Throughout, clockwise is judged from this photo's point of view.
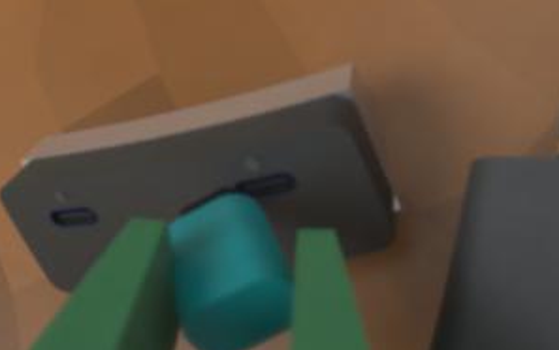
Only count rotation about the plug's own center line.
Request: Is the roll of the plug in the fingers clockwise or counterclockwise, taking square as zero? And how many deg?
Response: counterclockwise, 28°
